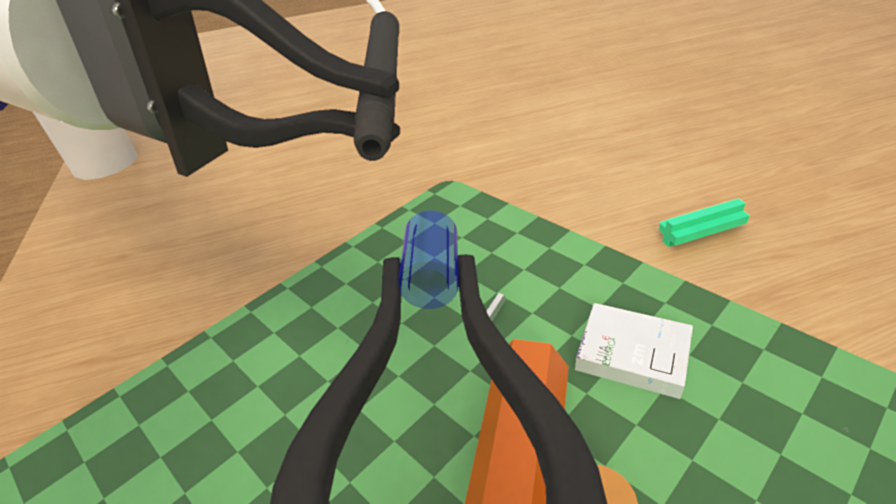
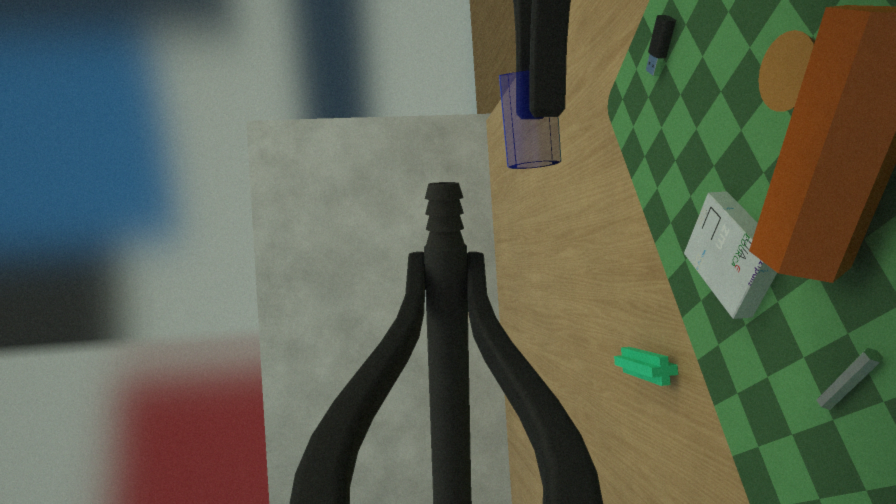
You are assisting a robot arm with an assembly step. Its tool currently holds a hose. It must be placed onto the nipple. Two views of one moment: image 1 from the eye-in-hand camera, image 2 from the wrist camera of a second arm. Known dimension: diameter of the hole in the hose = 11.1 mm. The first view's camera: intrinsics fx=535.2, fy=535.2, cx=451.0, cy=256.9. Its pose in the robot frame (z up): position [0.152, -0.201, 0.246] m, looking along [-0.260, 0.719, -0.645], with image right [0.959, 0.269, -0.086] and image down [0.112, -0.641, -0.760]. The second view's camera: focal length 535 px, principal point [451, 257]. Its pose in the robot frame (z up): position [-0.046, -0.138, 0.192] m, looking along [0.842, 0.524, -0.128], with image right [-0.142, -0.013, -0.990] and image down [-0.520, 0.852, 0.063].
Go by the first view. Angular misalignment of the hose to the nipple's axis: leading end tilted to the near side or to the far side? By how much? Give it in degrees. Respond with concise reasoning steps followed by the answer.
If it were straight, the hose would be seen about 38° from end-on
It's seen about 32° from end-on
Its back end leans 38 - 32 = 6° to the near side, so its leading end points to the far side
So: 6° to the far side
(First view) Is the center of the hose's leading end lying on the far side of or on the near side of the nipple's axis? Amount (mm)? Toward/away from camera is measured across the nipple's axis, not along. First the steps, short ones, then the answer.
The first view: leading end at [431, 232], nipple at [371, 148]
The second view: leading end at [534, 164], nipple at [443, 183]
Let g be the gap along the axis, d the offset away from the first view's camera, and s the offset to the right in the first view
s ≈ 18.0 mm
In the first view it looks 23.1 mm out along the axis: 0.49 g + 0.87 d - 0.1 s = 23.1
In the second view it looks 4.9 mm out along the axis: 1.0 g + 0.08 s = 4.9
Solving: g = 3.5 mm, d = 26.7 mm
So: 26.7 mm to the far side
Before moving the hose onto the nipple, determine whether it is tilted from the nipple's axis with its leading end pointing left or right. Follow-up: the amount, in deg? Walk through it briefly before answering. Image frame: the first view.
Leading end at [431, 232]
20 mm back along its center line: [429, 271]
If it were straight, that would be at [433, 276]
The difference has a component of 4.4 px left
At about 3.55 px/mm, that's 4.4 / 3.55 = 1.2 mm
Its back end leans asin(1.2 / 20) = 3° that way, so its leading end points right
So: 3° right
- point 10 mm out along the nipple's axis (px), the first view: [369, 166]
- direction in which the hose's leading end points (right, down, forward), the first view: [0.00, -0.57, 0.82]
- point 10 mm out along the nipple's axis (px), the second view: [442, 145]
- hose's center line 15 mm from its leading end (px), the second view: [530, 113]
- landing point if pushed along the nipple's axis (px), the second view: [534, 176]
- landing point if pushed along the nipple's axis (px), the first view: [430, 226]
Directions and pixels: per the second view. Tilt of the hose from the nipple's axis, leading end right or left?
right
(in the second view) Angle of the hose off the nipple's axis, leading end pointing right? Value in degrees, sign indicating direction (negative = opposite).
5
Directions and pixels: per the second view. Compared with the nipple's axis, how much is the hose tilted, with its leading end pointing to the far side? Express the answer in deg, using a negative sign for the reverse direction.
4
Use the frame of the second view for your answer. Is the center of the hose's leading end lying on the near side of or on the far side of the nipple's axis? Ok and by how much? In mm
19.3 mm to the far side
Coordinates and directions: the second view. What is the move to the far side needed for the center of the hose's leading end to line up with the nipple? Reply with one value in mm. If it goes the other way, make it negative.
-19.3
